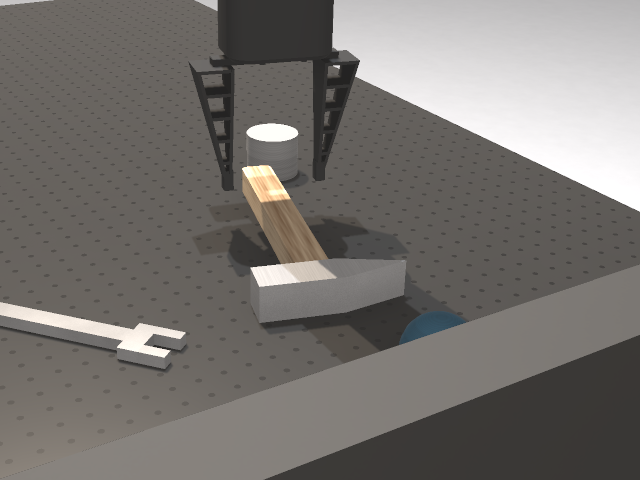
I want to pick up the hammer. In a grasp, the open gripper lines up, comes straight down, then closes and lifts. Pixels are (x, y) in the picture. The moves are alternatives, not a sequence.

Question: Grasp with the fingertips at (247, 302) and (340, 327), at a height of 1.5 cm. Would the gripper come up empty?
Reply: Yes

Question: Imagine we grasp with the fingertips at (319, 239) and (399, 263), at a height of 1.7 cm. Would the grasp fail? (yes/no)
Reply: yes
